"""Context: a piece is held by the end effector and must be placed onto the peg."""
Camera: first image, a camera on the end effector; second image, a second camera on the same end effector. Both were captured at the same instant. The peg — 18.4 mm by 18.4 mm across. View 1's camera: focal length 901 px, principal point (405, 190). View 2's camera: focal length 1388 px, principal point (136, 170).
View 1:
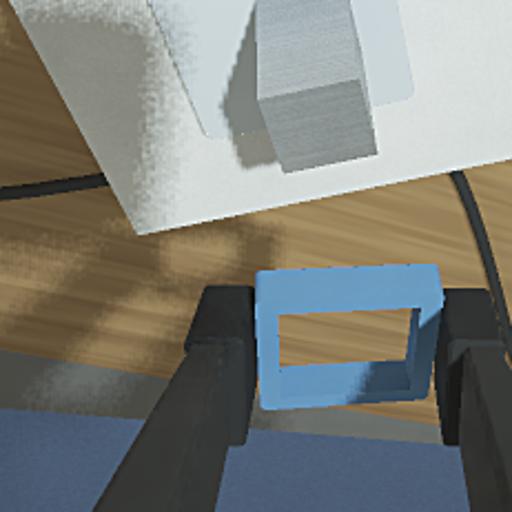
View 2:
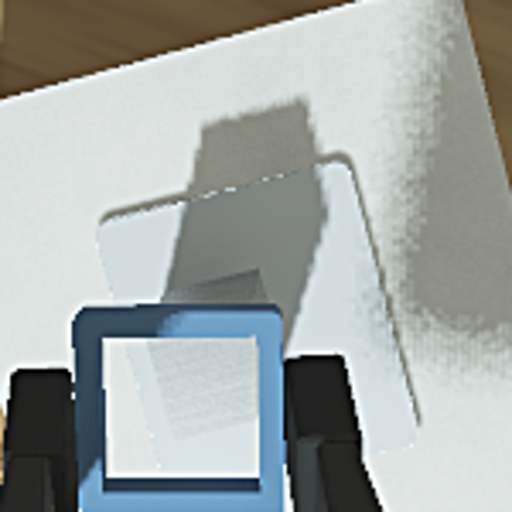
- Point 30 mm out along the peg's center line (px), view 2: (201, 428)
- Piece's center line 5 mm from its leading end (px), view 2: (179, 413)
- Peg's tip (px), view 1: (319, 128)
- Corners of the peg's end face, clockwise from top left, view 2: (144, 333), (253, 306), (283, 415), (173, 440)
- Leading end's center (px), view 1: (345, 323)
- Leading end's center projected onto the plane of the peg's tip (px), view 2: (201, 334)
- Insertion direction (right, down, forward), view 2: [0.11, -0.11, 0.99]
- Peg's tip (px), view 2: (213, 374)
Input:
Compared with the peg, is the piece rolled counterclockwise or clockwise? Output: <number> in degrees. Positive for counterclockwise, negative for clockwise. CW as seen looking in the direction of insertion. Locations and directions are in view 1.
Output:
-14
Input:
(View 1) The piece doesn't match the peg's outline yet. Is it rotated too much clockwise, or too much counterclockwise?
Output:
It's rotated too much clockwise.
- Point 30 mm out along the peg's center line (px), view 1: (330, 247)
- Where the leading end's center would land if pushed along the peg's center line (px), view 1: (328, 155)
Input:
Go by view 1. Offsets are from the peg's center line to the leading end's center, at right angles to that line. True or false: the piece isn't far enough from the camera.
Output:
False
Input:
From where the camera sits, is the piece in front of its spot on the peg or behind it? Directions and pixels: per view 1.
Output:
behind
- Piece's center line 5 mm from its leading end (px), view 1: (347, 349)
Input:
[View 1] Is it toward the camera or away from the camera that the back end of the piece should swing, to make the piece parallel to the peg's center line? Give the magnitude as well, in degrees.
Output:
0°
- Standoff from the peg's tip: 40.2 mm
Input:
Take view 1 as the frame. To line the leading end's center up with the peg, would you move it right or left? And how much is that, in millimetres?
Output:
Left, 1.2 mm
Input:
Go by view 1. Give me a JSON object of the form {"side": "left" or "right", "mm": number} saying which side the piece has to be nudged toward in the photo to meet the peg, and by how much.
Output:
{"side": "left", "mm": 1.2}
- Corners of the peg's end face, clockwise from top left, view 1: (257, 99), (359, 78), (378, 154), (283, 174)
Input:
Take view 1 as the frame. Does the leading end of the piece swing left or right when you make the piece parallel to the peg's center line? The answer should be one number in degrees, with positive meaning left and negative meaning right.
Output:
0
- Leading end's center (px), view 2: (182, 403)
